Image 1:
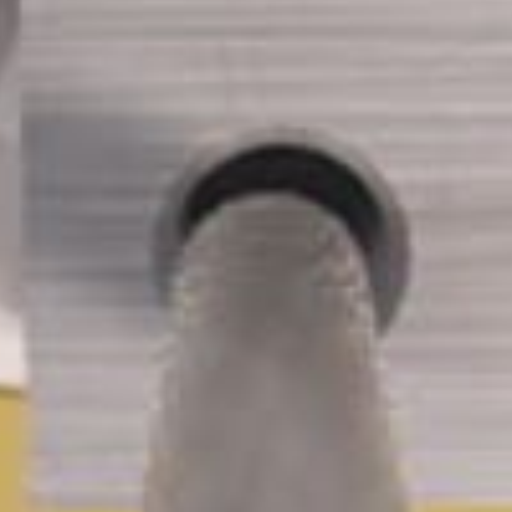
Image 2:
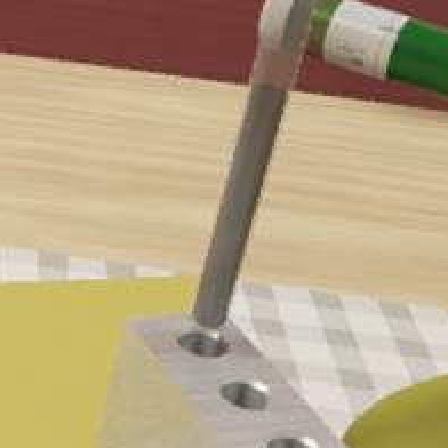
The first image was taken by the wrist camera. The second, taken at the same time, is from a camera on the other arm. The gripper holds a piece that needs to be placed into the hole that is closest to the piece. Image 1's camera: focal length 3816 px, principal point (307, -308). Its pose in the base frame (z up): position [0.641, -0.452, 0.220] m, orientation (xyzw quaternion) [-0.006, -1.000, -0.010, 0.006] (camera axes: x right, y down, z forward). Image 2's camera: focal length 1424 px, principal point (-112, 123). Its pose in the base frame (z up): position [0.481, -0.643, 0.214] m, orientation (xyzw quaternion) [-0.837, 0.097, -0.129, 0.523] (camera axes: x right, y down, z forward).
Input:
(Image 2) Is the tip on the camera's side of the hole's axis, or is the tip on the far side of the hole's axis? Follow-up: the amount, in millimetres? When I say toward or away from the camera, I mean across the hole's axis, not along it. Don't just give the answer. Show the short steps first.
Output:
Tip at (206, 323), hole at (201, 342)
Gap along the axis ≈ 4.4 mm
Pushed straight in, it lands at (202, 340)
Its miss has a component of 1.9 px away from the camera
Scale that way ≈ 2.4 px/mm
Offset = 1.9 / 2.4 = 0.8 mm
Answer: 0.8 mm to the far side

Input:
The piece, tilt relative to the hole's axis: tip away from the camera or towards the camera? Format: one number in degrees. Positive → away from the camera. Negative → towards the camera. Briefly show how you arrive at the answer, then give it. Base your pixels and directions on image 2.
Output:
Tip at (206, 323)
50 mm back along its center line: (262, 115)
If it were straight, that would be at (259, 112)
The difference has a component of 2.2 px towards the camera
At about 1.87 px/mm, that's 2.2 / 1.87 = 1.2 mm
Its rear end leans asin(1.2 / 50) = 1° that way, so its tip points away from the camera
Answer: 1
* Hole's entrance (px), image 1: (281, 255)
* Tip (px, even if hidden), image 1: (271, 287)
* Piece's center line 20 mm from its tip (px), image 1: (272, 364)
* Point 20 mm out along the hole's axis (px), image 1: (284, 340)
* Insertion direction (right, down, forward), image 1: [-0.01, -0.02, 1.00]
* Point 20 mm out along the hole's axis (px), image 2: (221, 262)
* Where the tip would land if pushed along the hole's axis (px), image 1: (271, 269)
